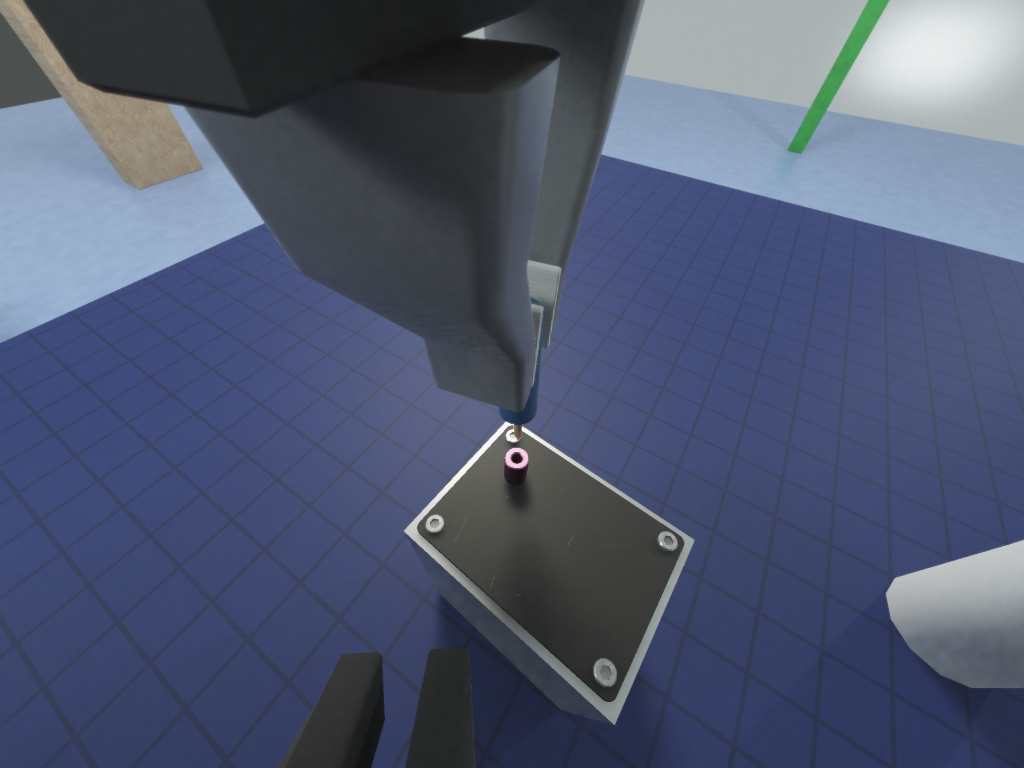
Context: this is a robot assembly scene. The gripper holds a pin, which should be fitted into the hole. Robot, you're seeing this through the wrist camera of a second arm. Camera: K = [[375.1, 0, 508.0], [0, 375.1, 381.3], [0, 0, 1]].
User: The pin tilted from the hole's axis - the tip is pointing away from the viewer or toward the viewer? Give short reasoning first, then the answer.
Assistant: Tip at [518, 440]
10 mm back along its center line: [517, 425]
If it were straight, that would be at [519, 424]
The difference has a component of 1.4 px toward the viewer
At about 2.58 px/mm, that's 1.4 / 2.58 = 0.5 mm
Its back end leans asin(0.5 / 10) = 3° that way, so its tip points away from the viewer
Answer: away
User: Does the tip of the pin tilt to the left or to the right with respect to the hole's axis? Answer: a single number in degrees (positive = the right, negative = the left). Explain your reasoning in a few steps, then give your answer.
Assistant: Tip at [518, 440]
10 mm back along its center line: [517, 425]
If it were straight, that would be at [519, 424]
The difference has a component of 1.4 px to the left
At about 3.06 px/mm, that's 1.4 / 3.06 = 0.5 mm
Its back end leans asin(0.5 / 10) = 3° that way, so its tip points to the right
Answer: 3
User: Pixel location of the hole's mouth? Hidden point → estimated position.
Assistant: [516, 457]
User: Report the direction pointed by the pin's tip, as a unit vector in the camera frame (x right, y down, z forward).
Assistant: [0.02, 0.60, 0.80]
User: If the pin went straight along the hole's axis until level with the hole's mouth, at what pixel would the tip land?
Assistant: [516, 456]
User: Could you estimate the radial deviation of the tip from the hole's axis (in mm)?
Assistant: 0.6
